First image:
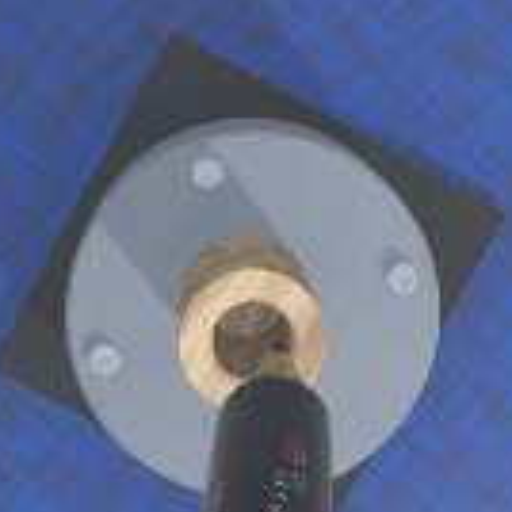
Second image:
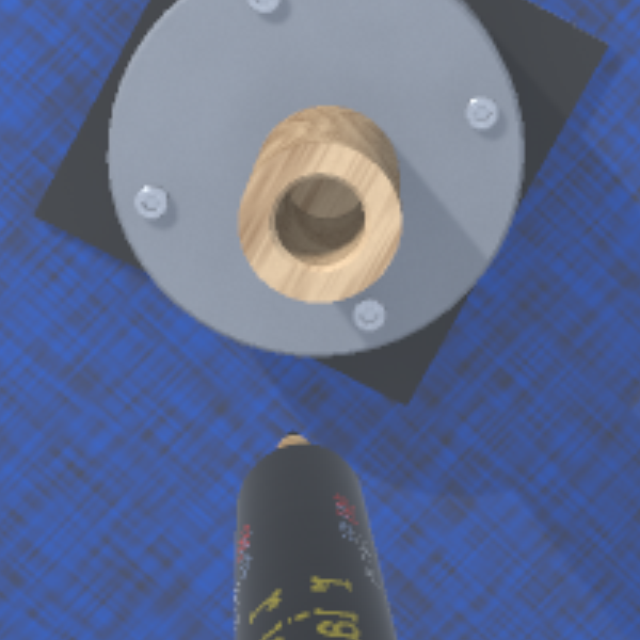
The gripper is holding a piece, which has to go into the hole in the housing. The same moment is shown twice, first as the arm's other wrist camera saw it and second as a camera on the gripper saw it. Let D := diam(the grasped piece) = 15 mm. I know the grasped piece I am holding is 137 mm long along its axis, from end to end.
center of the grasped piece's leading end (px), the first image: (279, 346)
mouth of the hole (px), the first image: (252, 342)
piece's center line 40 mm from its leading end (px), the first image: (269, 480)
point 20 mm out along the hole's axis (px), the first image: (258, 374)
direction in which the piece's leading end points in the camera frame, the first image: [0.05, -0.20, 0.98]
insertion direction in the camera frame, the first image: [-0.05, -0.08, 0.99]
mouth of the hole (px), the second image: (320, 223)
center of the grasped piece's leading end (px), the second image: (292, 436)
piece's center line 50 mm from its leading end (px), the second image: (309, 589)
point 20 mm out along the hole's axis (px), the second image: (314, 258)
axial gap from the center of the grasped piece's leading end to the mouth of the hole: 53.1 mm
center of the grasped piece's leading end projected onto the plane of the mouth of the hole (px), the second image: (311, 305)
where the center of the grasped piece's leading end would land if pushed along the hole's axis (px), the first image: (260, 266)
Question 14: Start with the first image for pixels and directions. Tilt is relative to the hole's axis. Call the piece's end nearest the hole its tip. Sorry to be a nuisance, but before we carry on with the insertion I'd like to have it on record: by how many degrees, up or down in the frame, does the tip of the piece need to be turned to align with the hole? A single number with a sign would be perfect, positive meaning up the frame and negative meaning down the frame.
-7°
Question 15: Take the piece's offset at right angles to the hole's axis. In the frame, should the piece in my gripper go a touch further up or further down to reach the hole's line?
down
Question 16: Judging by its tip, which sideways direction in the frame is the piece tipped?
Right
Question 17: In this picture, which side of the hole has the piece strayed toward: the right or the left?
It has strayed toward the right.
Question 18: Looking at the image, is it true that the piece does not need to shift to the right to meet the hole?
Yes
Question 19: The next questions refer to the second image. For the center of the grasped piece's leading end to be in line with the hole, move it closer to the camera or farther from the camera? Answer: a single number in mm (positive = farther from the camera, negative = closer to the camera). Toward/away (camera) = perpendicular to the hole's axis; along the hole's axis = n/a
-14.9
